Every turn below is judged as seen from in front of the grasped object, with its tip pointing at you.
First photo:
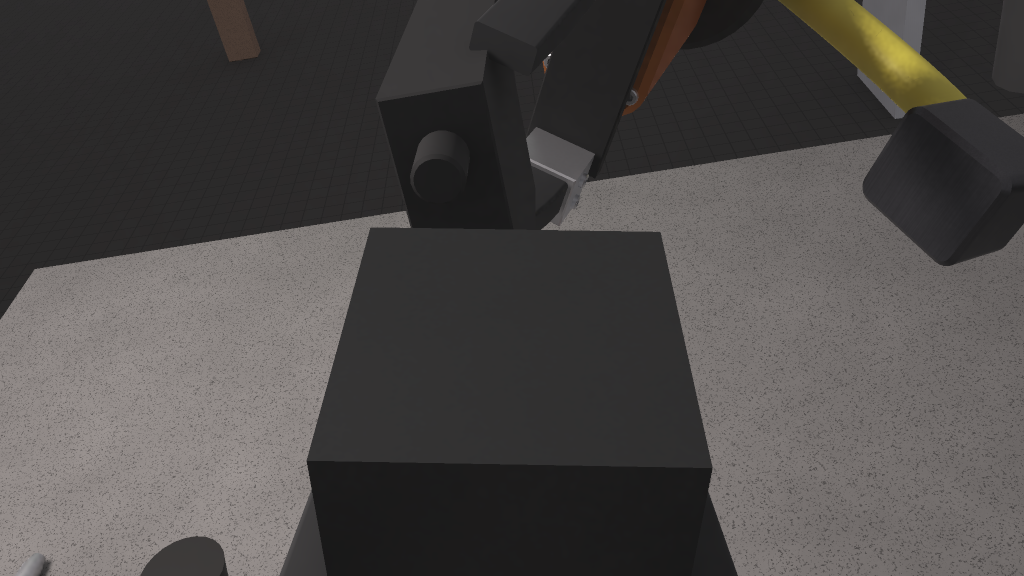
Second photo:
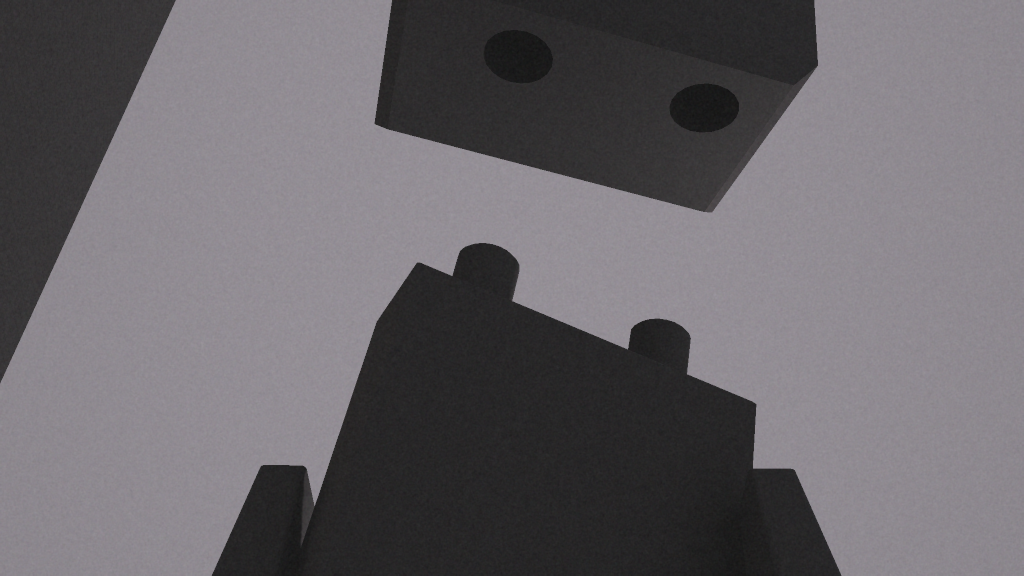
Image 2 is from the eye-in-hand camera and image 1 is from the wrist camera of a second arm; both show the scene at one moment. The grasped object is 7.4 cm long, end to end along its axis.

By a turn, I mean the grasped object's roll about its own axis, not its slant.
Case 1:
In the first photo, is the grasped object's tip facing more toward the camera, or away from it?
Toward

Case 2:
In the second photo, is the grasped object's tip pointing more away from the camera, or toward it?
Away

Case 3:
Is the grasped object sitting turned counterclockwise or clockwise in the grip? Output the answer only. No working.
Counterclockwise

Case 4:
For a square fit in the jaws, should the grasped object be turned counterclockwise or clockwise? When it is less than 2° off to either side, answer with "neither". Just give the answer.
Clockwise
